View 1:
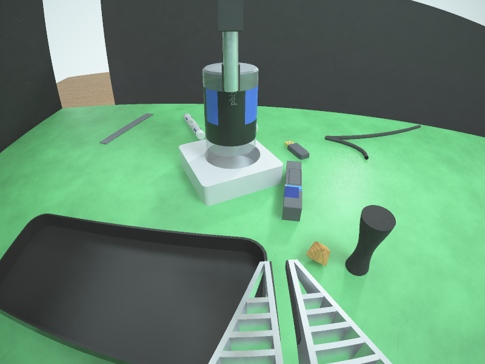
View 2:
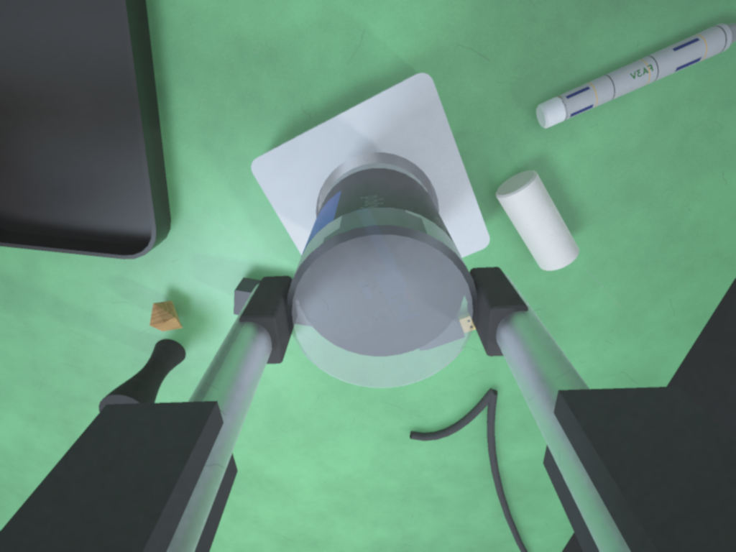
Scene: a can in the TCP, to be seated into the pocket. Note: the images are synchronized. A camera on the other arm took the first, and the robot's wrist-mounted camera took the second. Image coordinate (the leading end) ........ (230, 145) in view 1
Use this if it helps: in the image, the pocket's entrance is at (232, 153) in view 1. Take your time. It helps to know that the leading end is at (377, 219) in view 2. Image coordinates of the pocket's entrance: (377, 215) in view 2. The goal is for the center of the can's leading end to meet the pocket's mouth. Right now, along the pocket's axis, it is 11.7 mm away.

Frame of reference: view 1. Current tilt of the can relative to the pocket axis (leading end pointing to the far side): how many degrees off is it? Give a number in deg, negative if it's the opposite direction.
0
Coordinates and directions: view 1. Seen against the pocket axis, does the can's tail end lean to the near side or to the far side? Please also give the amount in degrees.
0°
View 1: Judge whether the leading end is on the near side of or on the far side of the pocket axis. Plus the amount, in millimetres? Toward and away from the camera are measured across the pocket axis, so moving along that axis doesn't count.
Near side, 0.1 mm
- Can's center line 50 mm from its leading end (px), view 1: (230, 105)
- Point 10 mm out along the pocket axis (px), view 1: (232, 146)
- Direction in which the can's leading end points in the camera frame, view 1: [-0.01, 0.81, 0.58]
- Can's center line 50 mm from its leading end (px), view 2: (379, 259)
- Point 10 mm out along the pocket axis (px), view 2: (377, 221)
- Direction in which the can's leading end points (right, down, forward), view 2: [0.01, -0.45, 0.90]
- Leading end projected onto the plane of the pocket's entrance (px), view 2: (377, 213)
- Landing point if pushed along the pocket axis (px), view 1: (231, 153)
